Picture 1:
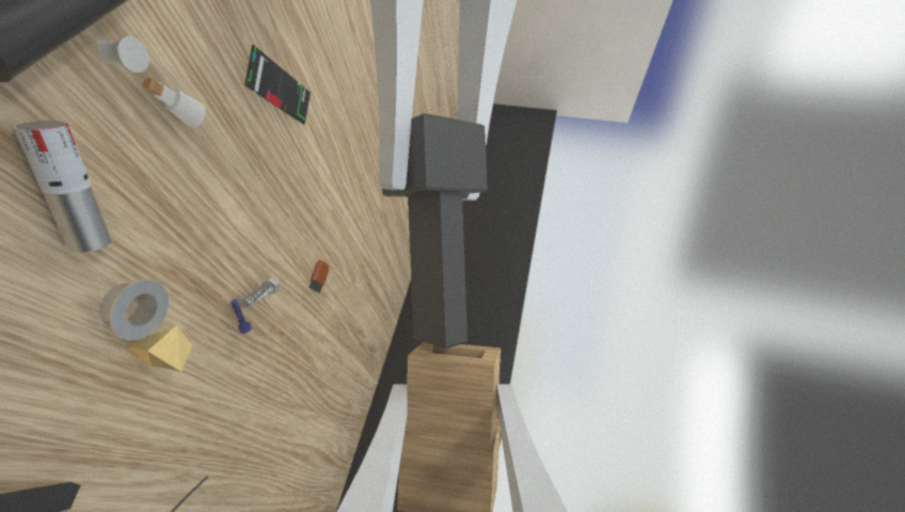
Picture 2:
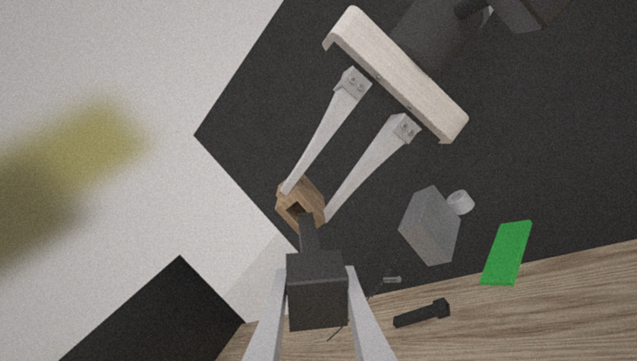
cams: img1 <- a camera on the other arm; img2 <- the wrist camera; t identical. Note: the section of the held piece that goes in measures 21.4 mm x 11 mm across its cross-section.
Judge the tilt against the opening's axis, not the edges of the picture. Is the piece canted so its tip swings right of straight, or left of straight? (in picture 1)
Right
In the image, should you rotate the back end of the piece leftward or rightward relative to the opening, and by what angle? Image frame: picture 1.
Rightward, 5°
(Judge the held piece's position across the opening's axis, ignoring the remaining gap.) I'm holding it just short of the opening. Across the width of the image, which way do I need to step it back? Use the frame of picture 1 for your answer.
To the right.
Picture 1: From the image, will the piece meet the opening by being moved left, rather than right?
No
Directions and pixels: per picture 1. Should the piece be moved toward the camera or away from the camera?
toward the camera
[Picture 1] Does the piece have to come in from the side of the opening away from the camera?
Yes
